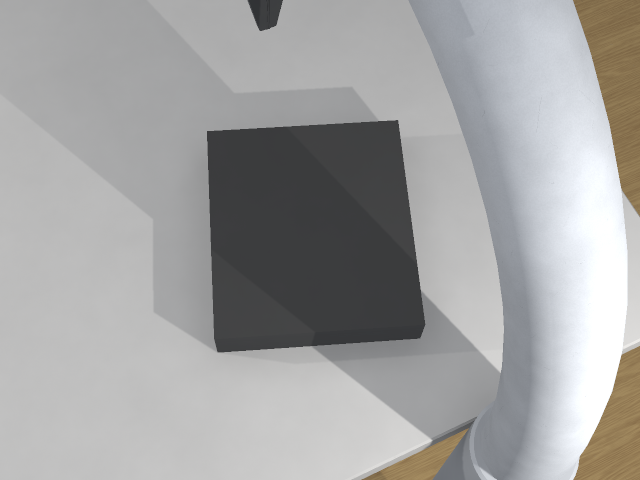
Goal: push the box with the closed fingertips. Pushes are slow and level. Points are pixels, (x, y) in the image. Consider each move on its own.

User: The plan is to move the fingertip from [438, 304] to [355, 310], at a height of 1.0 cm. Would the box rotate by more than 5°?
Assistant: Yes

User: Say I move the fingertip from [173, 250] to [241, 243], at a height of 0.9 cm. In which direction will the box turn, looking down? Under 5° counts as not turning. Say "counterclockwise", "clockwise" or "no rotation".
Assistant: no rotation

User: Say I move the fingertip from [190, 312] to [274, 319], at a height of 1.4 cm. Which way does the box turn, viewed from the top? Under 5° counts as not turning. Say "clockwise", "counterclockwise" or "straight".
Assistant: counterclockwise
